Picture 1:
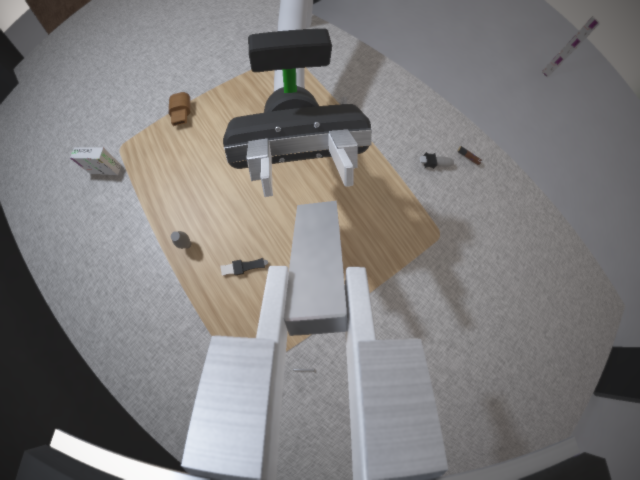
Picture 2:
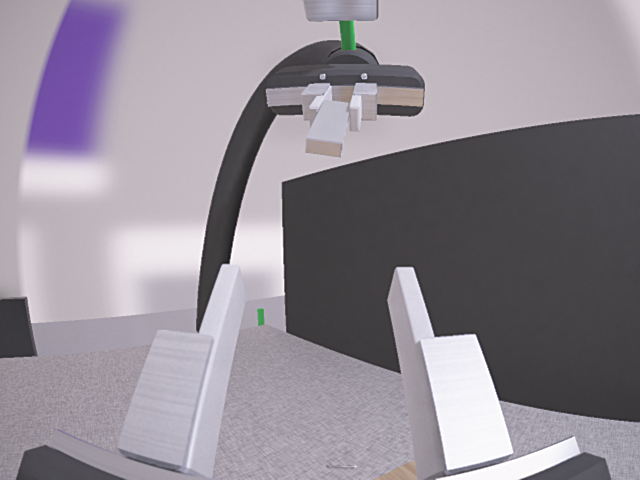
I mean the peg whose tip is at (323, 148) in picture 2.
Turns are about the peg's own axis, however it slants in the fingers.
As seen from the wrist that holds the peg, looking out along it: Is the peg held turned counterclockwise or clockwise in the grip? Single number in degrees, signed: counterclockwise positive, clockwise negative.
8

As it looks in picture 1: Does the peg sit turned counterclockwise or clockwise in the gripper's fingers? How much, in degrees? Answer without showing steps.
counterclockwise, 8 degrees

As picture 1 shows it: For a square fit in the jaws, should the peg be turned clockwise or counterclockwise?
clockwise

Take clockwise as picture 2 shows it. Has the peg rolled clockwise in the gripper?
yes
